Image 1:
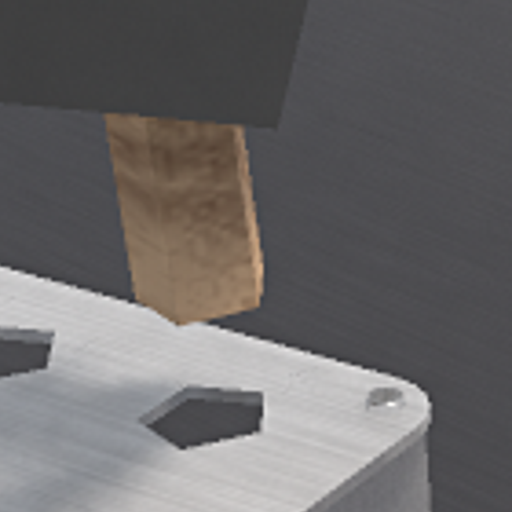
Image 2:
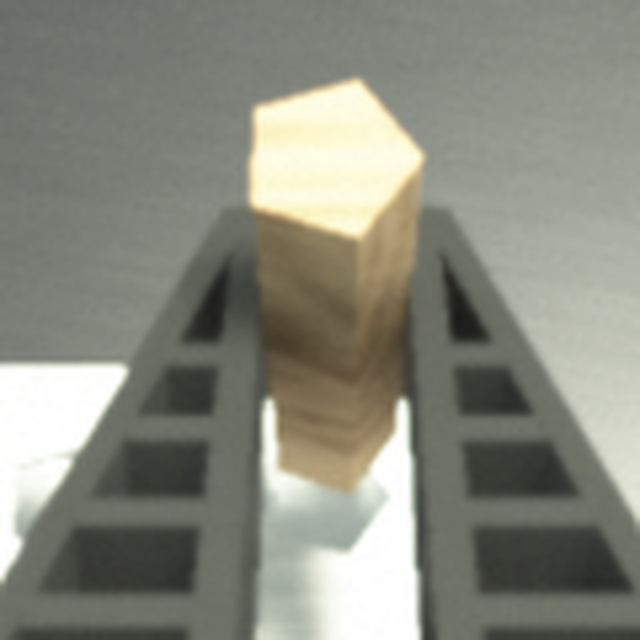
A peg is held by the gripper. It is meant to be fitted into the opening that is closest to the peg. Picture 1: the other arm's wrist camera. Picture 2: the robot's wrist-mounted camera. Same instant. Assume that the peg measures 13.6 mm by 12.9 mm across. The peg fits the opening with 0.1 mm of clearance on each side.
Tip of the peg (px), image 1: (205, 292)
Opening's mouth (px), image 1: (206, 415)
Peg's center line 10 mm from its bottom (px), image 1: (191, 206)
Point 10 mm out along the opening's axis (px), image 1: (197, 330)
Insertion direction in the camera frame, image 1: [0.02, 0.91, 0.41]
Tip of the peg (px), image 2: (331, 433)
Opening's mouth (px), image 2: (329, 498)
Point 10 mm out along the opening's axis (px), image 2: (330, 462)
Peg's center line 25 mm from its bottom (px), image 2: (330, 337)
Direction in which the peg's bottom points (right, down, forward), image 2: [0.00, 0.47, 0.88]
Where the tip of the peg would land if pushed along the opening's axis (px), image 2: (328, 484)
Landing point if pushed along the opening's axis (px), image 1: (216, 408)
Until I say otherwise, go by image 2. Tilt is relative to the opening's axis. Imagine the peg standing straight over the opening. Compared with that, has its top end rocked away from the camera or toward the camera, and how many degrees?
Toward the camera, 3 degrees.
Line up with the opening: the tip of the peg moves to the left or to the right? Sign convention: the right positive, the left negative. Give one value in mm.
0
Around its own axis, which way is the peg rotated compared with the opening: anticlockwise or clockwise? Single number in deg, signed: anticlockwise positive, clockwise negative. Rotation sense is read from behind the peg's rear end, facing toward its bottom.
-1
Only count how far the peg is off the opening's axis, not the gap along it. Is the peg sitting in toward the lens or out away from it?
out
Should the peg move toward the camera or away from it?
toward
